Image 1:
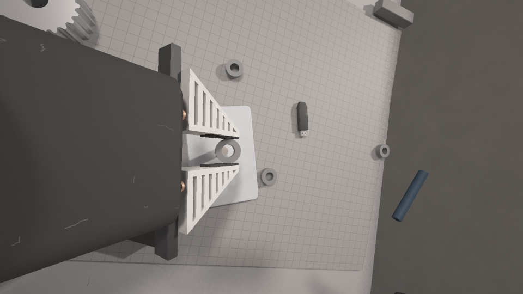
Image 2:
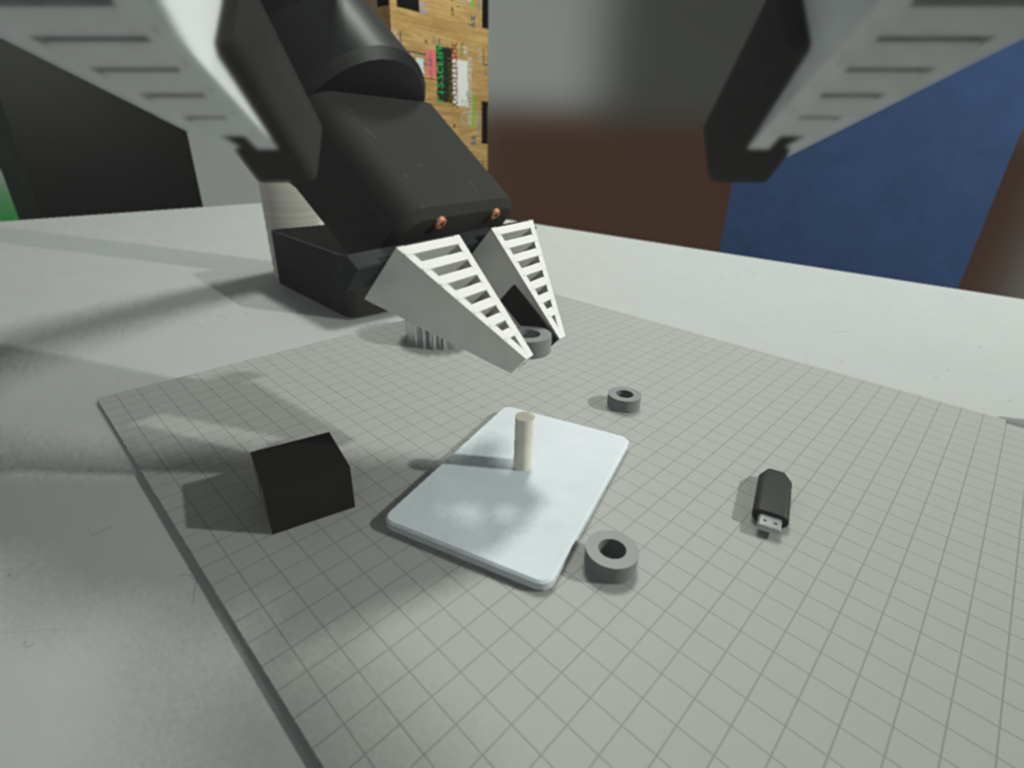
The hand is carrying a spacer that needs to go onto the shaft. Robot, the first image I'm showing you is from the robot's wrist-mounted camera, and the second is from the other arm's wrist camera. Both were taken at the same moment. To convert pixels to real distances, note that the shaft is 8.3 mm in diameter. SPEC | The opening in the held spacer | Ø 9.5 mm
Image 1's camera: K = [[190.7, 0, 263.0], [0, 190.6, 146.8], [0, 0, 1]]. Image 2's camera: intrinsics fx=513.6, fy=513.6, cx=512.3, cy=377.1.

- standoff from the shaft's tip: 28.7 mm
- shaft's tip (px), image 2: (525, 416)
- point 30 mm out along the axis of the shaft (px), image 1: (228, 151)
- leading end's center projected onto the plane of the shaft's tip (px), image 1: (223, 150)
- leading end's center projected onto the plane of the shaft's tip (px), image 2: (524, 415)
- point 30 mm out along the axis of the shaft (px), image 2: (528, 348)
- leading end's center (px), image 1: (227, 150)

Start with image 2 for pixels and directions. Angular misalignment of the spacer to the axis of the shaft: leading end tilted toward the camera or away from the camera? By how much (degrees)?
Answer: 0°

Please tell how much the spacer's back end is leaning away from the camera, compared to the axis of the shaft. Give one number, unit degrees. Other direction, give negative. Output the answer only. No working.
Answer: 0
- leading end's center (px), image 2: (527, 350)
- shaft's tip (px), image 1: (223, 151)
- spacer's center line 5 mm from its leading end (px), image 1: (228, 150)
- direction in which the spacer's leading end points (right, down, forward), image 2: [-0.01, 0.91, 0.42]
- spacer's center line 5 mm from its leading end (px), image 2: (527, 338)
